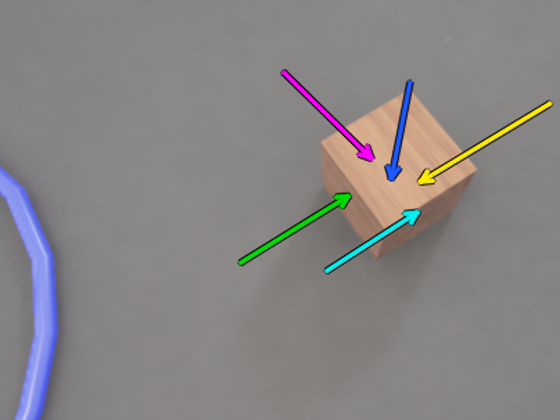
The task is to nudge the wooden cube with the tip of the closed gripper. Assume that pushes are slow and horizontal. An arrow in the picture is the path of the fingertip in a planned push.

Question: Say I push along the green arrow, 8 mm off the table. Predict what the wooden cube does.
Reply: It slides, and turns clockwise by about 5° (seen from above).
